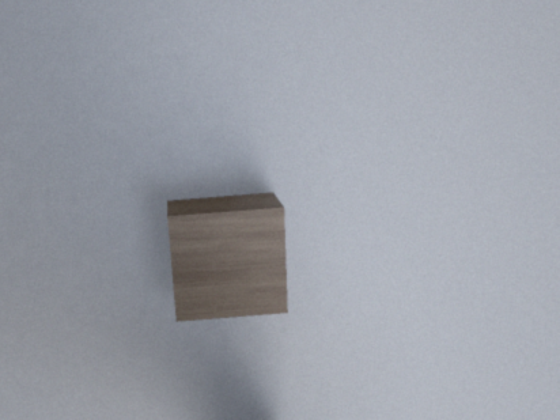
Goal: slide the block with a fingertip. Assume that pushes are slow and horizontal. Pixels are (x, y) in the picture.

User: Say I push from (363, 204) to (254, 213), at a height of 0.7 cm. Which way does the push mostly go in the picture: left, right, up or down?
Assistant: left

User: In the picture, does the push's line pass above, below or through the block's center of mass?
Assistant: Above it

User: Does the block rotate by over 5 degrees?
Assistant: Yes.
